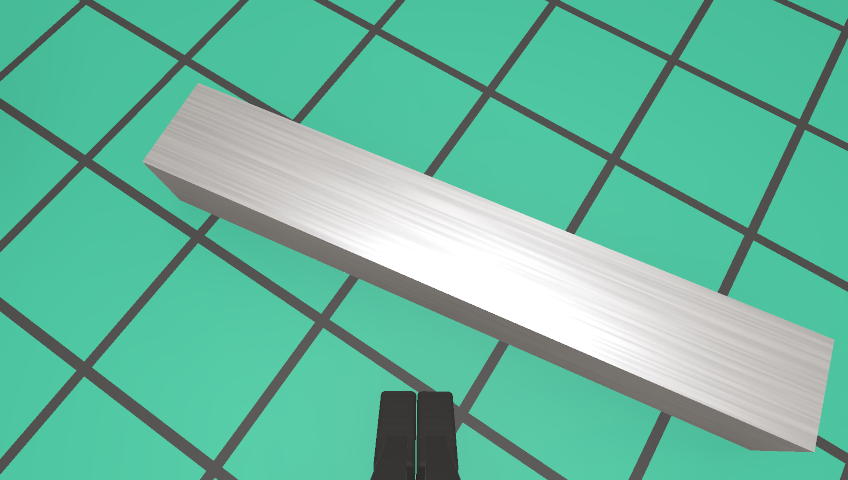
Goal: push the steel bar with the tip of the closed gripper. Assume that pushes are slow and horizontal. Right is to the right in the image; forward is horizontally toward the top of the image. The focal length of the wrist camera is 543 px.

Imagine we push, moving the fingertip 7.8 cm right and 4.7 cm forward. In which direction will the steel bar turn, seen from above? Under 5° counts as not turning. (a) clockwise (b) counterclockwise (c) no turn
b

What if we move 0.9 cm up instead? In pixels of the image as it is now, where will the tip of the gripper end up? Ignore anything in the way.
[416, 417]

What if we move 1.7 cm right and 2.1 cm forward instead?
[490, 320]

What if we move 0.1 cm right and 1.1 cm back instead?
[419, 475]
